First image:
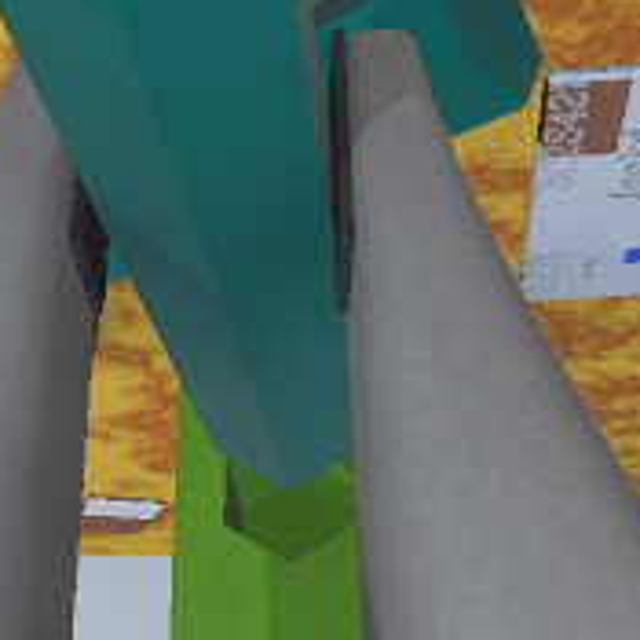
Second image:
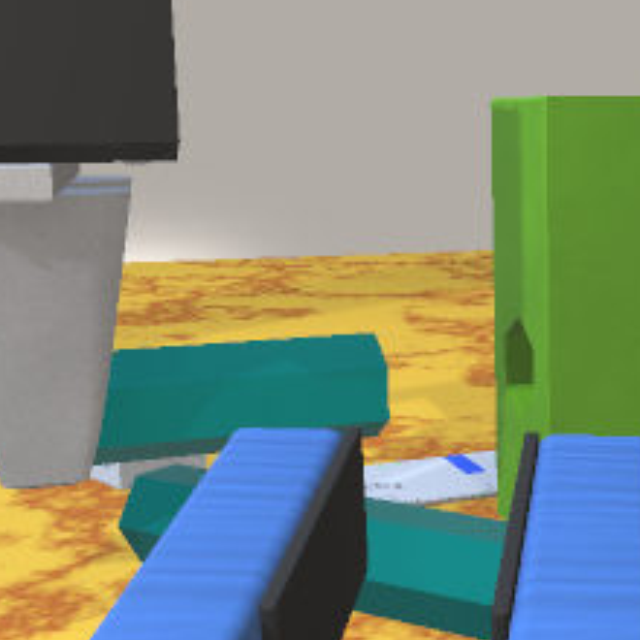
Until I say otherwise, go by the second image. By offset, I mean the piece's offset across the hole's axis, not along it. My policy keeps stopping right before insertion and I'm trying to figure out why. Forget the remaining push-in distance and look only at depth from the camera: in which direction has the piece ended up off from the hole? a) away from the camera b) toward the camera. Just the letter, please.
a
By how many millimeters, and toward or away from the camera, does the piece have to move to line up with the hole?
1.9 mm toward the camera.
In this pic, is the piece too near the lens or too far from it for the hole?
Too far
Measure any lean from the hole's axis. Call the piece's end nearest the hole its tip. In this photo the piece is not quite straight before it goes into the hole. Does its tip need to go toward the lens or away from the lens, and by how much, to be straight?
Toward the lens, 3°
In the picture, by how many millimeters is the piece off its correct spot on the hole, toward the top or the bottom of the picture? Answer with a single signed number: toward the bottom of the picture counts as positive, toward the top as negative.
+1.2 mm
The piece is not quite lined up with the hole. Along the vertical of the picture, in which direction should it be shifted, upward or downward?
Upward
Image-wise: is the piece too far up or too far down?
Too far down
